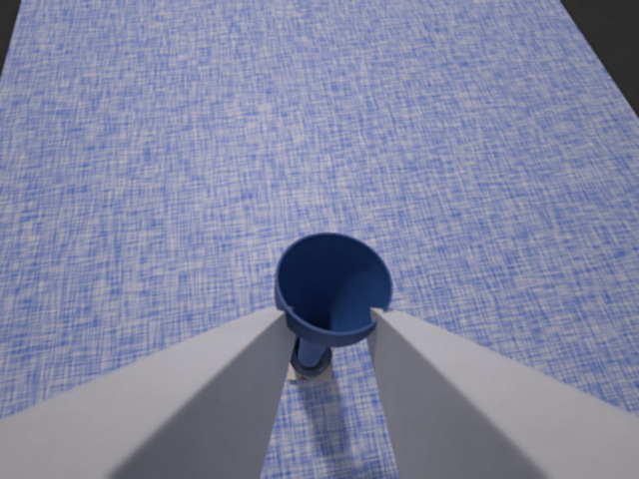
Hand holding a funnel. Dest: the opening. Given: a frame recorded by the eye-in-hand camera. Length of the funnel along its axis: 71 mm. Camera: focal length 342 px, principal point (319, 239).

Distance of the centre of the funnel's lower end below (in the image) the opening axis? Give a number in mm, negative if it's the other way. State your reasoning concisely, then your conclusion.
Bottom at (309, 355), opening at (309, 348)
Gap along the axis ≈ 7.3 mm
Pushed straight in, it lands at (309, 356)
Its miss has a component of 8.6 px down in the image
Scale that way ≈ 2.08 px/mm
Offset = 8.6 / 2.08 = 4.1 mm
Final answer: 4.1
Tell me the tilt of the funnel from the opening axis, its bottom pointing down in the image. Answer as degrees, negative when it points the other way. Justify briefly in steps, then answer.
Bottom at (309, 355)
50 mm back along its center line: (325, 307)
If it were straight, that would be at (307, 344)
The difference has a component of 38.1 px up in the image
At about 2.85 px/mm, that's 38.1 / 2.85 = 13.4 mm
Its back end leans asin(13.4 / 50) = 16° that way, so its bottom points down in the image
Final answer: 16
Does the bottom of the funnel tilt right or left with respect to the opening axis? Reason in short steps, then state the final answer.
Bottom at (309, 355)
50 mm back along its center line: (325, 307)
If it were straight, that would be at (307, 344)
The difference has a component of 17.7 px right
At about 2.79 px/mm, that's 17.7 / 2.79 = 6.3 mm
Its back end leans asin(6.3 / 50) = 7° that way, so its bottom points left
Final answer: Left
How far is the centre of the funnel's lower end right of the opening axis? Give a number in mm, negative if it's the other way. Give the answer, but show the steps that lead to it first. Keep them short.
Bottom at (309, 355), opening at (309, 348)
Gap along the axis ≈ 7.3 mm
Pushed straight in, it lands at (309, 356)
Its miss has a component of 0.3 px left
Scale that way ≈ 1.99 px/mm
Offset = 0.3 / 1.99 = 0.2 mm
Final answer: -0.2
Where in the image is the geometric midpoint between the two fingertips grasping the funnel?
(330, 320)
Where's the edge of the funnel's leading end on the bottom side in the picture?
(309, 366)
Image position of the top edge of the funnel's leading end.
(308, 344)
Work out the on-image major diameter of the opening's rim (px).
32 px
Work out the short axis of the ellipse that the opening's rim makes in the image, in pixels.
30 px
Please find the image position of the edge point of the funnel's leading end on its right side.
(320, 356)
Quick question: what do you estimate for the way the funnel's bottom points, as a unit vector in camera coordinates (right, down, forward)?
[-0.14, 0.62, 0.77]
